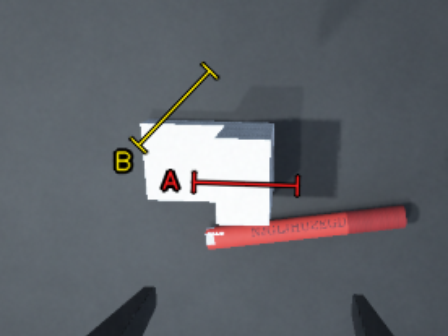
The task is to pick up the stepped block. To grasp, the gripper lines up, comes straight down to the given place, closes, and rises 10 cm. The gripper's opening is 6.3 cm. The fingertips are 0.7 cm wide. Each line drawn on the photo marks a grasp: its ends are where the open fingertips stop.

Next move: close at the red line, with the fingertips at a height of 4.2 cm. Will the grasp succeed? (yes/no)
yes
